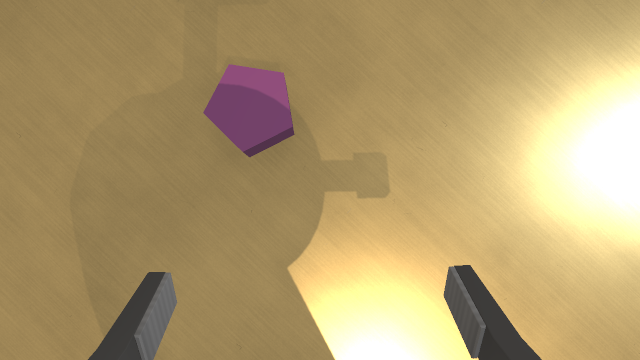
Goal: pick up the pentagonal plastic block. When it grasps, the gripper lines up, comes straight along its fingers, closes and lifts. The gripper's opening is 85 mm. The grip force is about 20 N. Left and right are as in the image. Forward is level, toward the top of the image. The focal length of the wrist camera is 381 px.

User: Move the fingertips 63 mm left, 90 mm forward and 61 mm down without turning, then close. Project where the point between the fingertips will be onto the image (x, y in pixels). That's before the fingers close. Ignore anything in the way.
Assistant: (179, 70)

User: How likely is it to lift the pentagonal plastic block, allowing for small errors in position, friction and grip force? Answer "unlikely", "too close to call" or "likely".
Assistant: unlikely

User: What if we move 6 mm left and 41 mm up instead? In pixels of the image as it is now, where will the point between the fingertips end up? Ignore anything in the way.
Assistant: (281, 326)

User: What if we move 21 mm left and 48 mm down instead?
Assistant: (262, 261)
